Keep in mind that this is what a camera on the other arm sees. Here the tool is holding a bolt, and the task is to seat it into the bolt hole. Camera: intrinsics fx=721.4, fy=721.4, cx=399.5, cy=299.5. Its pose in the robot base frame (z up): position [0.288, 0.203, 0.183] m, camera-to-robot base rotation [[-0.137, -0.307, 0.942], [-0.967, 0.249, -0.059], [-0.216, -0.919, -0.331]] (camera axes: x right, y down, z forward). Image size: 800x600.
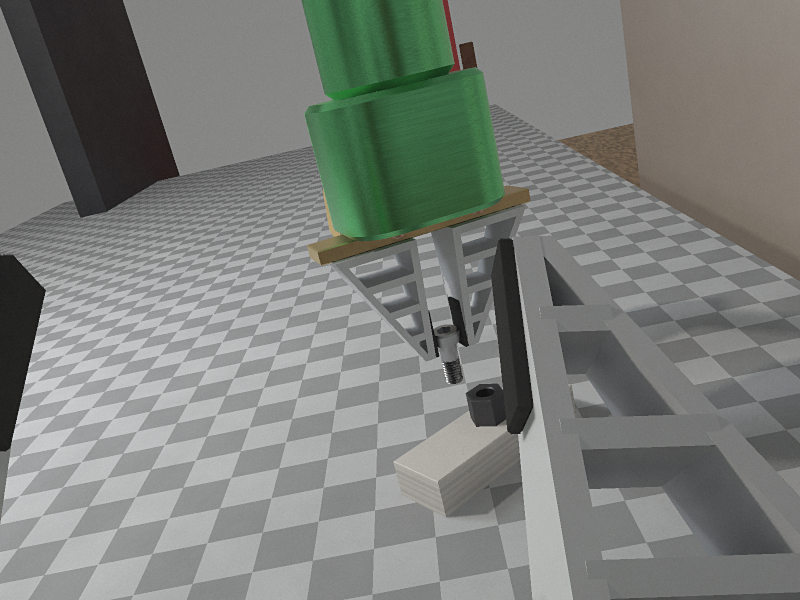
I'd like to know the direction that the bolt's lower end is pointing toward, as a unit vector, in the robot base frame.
[0.07, 0.00, -1.00]
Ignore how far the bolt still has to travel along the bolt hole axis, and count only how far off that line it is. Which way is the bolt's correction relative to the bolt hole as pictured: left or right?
Right
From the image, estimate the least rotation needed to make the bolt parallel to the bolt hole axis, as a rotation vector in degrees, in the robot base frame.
[0, 4, 0]
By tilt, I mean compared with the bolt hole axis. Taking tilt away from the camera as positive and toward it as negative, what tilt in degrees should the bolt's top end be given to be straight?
+4°
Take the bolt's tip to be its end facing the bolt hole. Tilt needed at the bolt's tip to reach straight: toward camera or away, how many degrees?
Toward, 4°
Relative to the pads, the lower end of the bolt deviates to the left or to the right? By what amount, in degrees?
right, 2°
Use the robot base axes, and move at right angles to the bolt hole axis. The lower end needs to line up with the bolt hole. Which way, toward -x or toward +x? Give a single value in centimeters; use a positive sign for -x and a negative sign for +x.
+0.21
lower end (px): x=454, y=380
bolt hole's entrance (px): x=484, y=391
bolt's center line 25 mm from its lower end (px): x=444, y=330
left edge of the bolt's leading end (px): x=446, y=382
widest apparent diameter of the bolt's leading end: 17 px
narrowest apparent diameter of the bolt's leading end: 9 px
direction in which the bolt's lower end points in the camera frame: [0.21, 0.90, 0.39]
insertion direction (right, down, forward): [0.22, 0.92, 0.33]
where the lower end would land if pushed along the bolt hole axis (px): x=458, y=396
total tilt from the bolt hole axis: 4°
